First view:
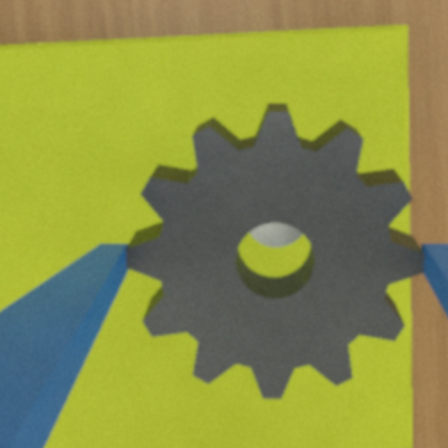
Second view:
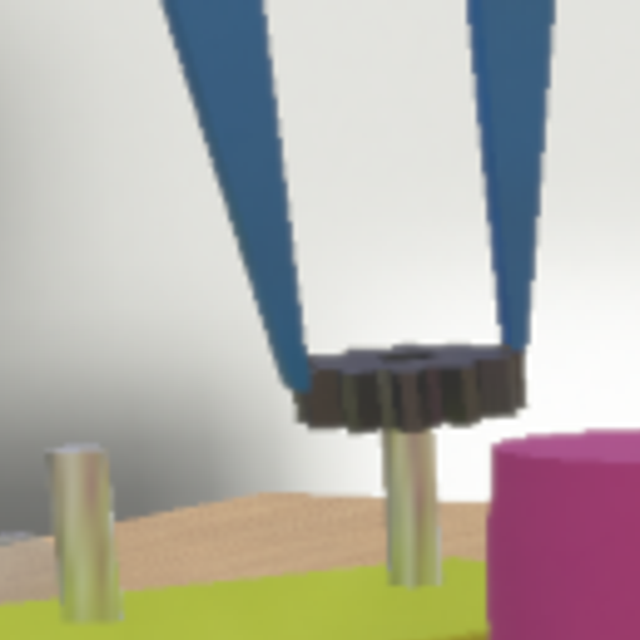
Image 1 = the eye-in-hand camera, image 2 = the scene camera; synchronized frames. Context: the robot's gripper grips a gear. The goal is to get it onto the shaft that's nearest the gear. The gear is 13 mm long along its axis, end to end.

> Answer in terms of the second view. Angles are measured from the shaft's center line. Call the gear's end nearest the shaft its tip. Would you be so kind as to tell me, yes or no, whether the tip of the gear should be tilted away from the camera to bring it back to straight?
No
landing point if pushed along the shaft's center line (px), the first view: (272, 238)
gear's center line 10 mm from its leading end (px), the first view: (274, 257)
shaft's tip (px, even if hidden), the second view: (407, 427)
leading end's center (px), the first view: (274, 242)

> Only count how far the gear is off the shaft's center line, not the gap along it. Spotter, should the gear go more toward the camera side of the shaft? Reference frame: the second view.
No

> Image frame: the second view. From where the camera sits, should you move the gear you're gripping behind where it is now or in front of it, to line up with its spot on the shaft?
Behind
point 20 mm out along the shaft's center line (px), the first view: (288, 239)
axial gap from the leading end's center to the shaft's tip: 2.8 mm
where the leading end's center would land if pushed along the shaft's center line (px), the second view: (414, 428)

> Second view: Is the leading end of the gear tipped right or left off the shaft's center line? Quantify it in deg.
3.1° right

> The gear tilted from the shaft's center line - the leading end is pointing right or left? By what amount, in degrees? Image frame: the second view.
3.1° right
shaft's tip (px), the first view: (277, 215)

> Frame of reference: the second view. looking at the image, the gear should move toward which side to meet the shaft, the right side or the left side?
the left side

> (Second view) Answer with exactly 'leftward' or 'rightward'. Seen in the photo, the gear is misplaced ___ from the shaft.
rightward
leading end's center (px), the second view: (413, 415)
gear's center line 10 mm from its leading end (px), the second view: (408, 369)
